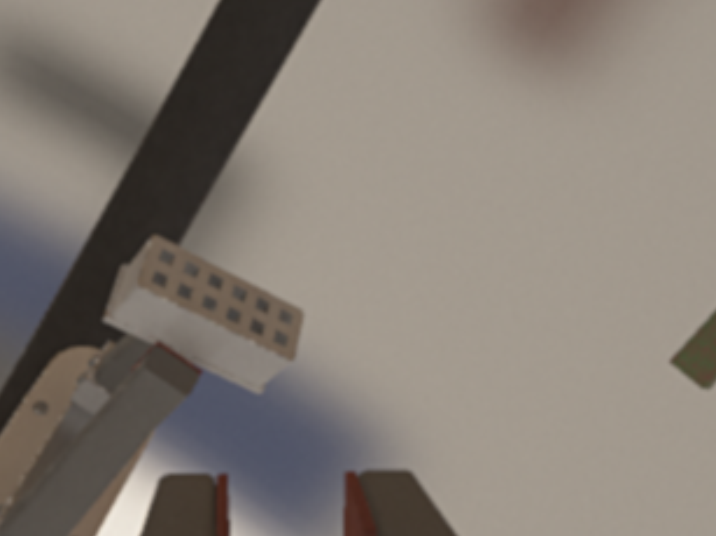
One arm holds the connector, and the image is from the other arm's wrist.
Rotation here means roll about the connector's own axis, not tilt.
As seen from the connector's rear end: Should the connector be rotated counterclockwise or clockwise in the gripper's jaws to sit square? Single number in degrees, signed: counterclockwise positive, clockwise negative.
12

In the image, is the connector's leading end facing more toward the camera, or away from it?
toward

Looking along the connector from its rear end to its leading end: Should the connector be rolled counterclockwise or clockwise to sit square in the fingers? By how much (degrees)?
counterclockwise, 12°
